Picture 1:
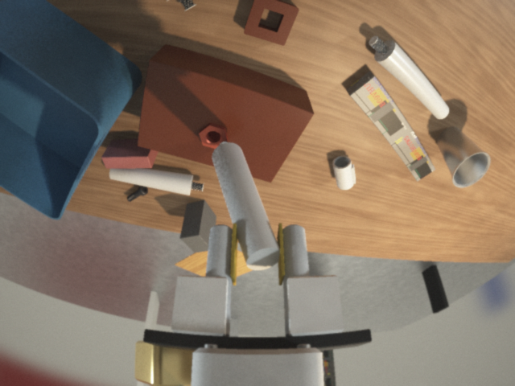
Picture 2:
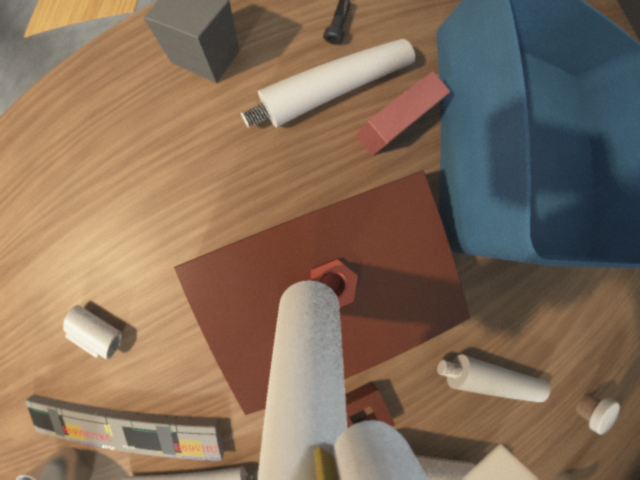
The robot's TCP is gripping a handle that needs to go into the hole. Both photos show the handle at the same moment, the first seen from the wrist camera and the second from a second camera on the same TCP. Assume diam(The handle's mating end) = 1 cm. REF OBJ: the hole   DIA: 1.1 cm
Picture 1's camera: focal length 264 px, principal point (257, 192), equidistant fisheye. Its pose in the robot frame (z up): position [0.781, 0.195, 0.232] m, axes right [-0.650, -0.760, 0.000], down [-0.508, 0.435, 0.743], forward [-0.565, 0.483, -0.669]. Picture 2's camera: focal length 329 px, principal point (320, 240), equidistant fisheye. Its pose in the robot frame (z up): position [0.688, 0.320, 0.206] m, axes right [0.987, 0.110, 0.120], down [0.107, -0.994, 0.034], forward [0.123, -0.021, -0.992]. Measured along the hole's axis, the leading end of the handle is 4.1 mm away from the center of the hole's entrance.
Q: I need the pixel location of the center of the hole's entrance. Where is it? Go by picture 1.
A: (213, 137)
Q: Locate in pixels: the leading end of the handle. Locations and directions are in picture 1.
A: (224, 147)
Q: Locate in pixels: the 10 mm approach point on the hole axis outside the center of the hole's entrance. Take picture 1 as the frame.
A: (211, 145)
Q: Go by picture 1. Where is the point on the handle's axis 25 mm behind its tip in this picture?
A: (230, 164)
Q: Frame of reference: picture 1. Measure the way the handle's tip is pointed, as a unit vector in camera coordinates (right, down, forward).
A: [-0.27, -0.62, 0.74]
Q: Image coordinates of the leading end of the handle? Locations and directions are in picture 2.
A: (310, 291)
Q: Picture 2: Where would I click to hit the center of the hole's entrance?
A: (333, 286)
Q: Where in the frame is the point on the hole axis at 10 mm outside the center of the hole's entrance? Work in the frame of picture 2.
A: (337, 290)
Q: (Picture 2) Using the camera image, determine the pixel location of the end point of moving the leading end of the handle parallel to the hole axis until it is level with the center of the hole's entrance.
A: (309, 289)
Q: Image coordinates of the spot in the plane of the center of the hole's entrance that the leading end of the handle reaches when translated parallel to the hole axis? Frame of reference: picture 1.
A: (224, 143)
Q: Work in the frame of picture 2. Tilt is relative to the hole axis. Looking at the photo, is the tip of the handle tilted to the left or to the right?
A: To the right.
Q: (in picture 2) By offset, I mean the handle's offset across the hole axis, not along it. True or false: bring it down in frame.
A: False
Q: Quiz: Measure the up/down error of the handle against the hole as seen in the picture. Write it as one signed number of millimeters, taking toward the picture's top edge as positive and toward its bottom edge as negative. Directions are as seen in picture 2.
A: -1.2 mm
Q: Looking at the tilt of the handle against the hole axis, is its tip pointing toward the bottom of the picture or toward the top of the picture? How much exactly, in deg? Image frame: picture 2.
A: 16° up
